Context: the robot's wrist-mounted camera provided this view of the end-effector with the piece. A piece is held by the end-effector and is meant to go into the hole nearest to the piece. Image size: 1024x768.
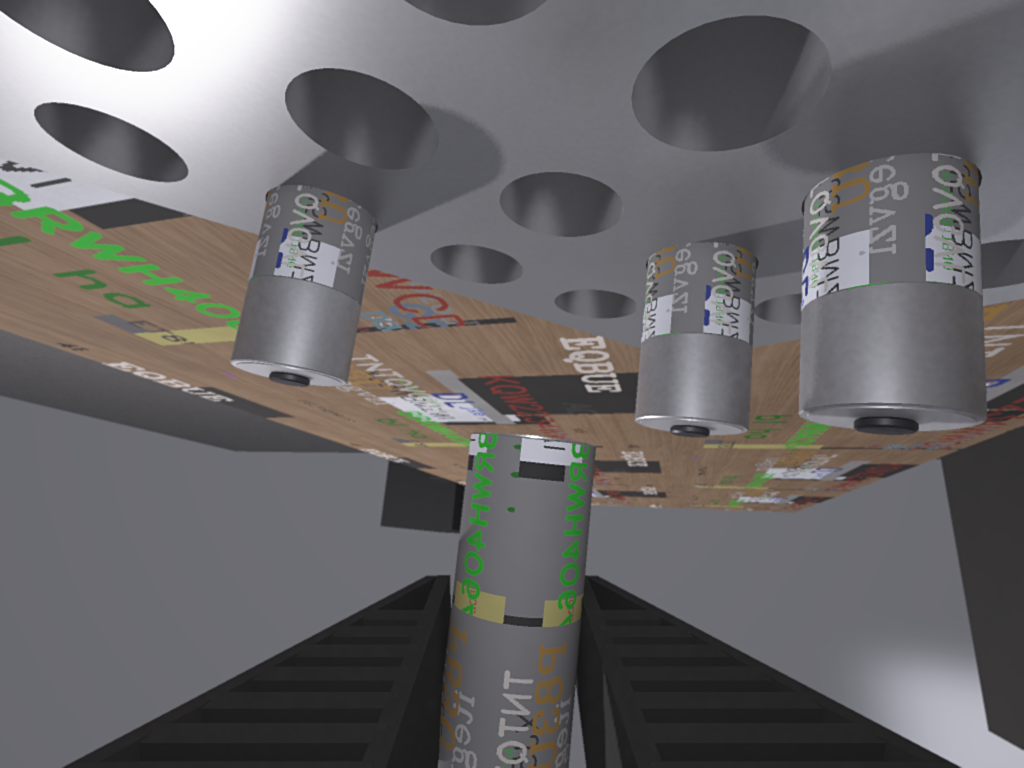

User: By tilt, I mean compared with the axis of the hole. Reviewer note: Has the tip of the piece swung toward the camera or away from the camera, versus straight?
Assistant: The tip has swung 3° toward the camera.

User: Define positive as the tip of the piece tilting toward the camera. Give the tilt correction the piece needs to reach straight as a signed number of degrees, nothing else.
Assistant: -3

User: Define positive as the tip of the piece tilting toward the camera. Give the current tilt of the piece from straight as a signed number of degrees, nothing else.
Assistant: 3

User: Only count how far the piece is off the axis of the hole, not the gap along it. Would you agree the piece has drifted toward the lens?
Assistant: No
